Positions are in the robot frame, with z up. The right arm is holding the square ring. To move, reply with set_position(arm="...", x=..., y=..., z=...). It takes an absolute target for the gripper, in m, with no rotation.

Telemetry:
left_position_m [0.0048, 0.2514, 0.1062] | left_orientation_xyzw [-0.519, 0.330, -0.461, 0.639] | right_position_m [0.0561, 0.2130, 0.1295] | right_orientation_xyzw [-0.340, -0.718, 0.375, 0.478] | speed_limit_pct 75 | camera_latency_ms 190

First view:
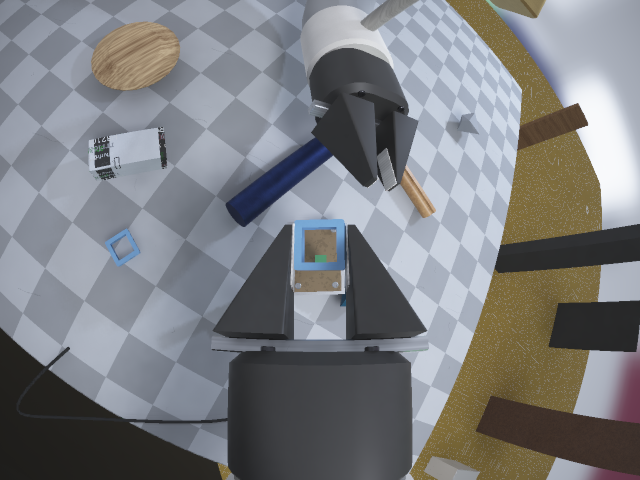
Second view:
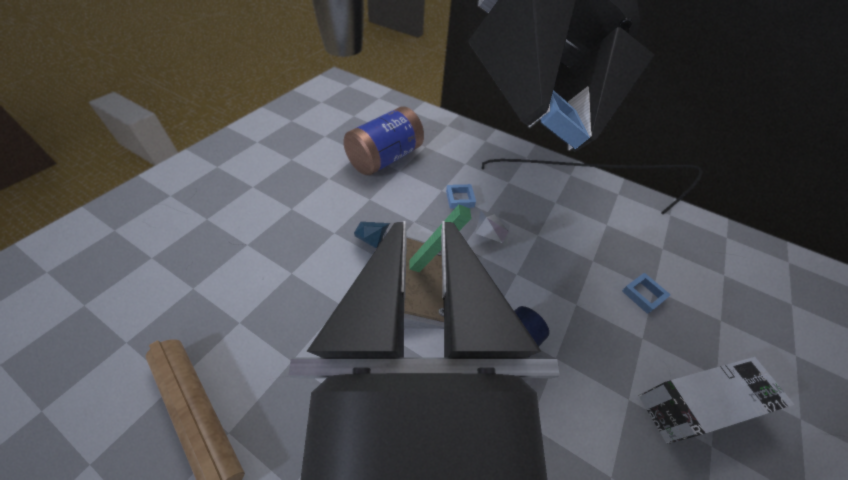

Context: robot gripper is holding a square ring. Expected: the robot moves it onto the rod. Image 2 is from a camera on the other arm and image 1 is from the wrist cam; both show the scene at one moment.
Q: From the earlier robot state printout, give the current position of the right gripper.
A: [0.0561, 0.2130, 0.1295]
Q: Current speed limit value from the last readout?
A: 75%
